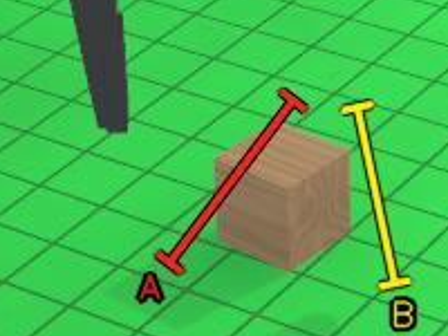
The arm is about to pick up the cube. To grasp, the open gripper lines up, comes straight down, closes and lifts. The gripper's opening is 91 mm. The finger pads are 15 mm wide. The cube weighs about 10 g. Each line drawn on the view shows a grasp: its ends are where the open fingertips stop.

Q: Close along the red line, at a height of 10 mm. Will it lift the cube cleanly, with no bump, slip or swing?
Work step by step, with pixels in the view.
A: Open fingertips: [169, 262] and [293, 100]
Way in: clear.
The fingers overlap it by 15 mm from their tips.
They meet a corner or a slope.
That's too steep for friction to hold.
Answer: No
